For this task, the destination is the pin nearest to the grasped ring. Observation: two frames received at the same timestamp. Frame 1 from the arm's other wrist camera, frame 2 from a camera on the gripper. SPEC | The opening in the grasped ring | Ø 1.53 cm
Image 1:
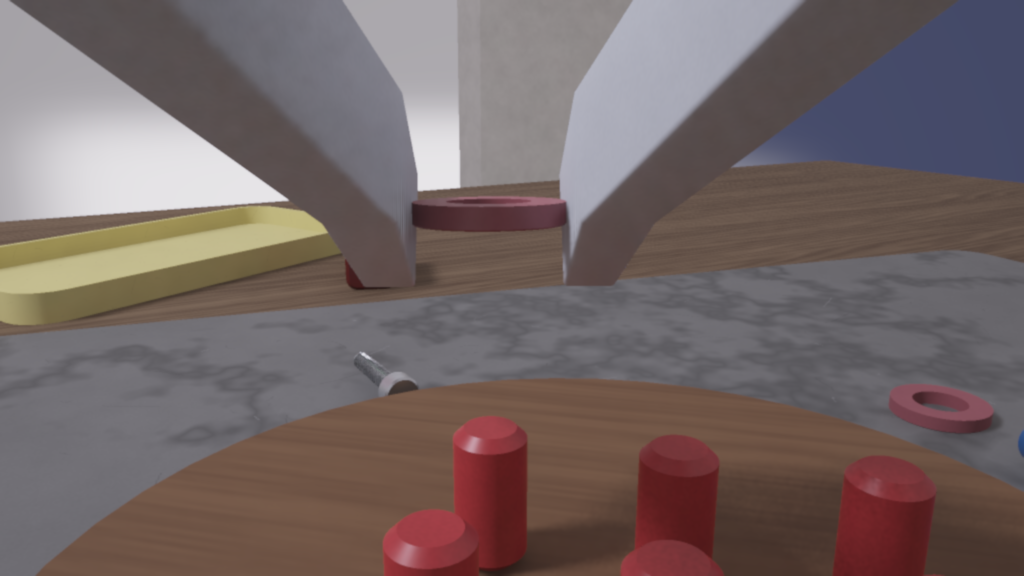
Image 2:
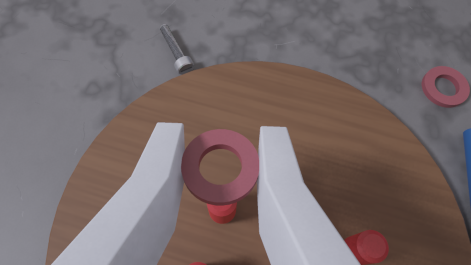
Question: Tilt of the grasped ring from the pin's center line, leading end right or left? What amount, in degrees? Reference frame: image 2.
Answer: 0°
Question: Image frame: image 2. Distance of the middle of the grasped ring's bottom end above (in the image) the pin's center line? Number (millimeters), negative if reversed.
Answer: 3.7
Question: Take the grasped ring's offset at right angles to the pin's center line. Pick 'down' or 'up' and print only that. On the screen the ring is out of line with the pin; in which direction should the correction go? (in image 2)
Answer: down
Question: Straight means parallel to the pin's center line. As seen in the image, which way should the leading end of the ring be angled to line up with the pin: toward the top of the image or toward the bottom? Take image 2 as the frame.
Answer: top
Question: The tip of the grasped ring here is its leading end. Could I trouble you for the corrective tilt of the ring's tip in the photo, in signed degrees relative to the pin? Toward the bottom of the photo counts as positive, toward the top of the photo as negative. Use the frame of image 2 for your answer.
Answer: -5°
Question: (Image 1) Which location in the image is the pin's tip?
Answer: (490, 427)
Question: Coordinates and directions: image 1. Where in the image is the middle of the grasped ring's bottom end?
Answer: (489, 224)
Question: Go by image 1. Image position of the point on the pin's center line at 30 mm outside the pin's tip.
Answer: (489, 270)
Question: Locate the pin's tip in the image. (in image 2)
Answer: (221, 199)
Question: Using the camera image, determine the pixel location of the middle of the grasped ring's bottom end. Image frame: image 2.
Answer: (220, 168)
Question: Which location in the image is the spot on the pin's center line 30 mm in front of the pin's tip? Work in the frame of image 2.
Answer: (220, 183)
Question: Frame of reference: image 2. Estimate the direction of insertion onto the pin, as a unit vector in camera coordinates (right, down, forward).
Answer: [-0.01, 0.39, 0.92]
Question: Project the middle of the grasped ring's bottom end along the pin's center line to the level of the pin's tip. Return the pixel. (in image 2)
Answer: (222, 191)
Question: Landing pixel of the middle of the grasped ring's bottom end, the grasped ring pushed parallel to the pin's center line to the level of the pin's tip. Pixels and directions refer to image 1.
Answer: (490, 418)
